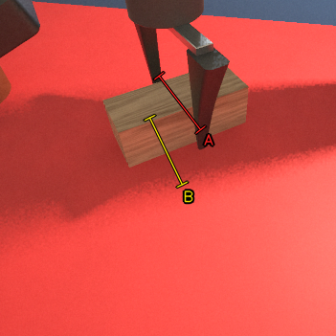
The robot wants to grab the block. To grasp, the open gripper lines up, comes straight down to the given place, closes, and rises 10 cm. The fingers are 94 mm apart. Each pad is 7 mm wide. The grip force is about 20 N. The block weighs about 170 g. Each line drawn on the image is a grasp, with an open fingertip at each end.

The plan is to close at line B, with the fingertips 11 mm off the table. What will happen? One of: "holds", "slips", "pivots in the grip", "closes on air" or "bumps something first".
bumps something first
